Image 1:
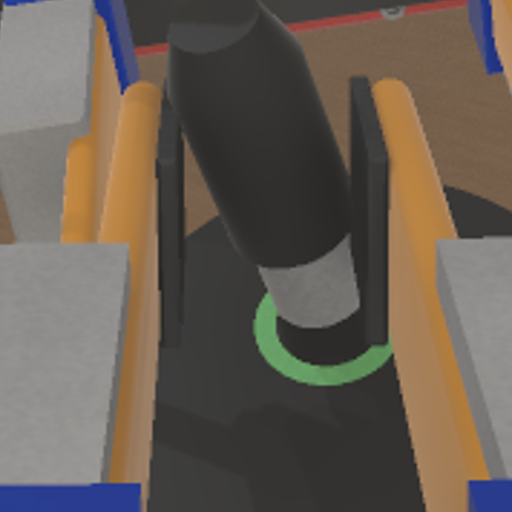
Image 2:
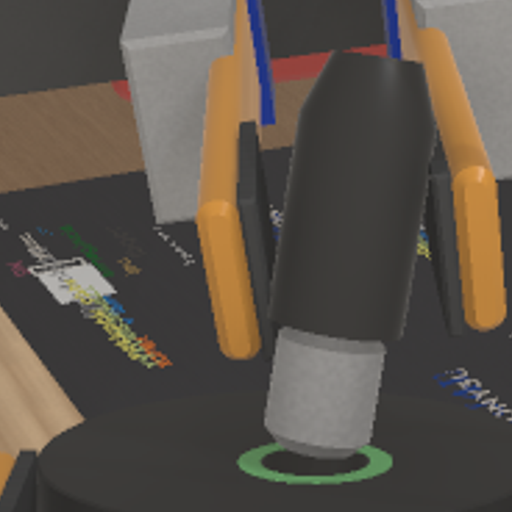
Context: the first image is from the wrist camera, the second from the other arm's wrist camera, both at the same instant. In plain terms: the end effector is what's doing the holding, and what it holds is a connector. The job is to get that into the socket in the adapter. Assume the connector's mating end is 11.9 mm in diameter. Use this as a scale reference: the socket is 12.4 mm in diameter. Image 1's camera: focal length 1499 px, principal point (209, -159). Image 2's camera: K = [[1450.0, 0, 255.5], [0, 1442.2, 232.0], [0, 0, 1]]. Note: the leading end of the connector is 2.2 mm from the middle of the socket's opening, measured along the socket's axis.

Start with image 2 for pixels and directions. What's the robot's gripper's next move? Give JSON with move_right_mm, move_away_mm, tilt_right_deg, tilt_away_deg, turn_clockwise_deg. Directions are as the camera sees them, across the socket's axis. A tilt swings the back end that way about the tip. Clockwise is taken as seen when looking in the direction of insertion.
{"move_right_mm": 0.0, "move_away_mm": 2.1, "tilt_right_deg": -10, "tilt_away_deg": 0, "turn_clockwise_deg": 0}
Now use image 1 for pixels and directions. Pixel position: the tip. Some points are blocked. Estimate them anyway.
(325, 295)
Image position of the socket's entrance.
(328, 322)
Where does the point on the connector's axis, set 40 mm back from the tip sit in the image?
(224, 46)
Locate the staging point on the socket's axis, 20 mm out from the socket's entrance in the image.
(311, 202)
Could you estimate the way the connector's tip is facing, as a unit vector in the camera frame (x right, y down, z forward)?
[0.30, 0.80, 0.52]
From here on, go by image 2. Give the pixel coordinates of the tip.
(314, 446)
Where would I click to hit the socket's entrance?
(315, 461)
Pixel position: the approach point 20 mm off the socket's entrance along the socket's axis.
(312, 286)
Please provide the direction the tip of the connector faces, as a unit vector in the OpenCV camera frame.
[-0.15, 0.98, 0.13]
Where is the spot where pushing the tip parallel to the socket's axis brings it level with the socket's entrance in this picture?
(314, 466)
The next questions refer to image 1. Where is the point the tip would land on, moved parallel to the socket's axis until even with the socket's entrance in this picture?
(327, 308)
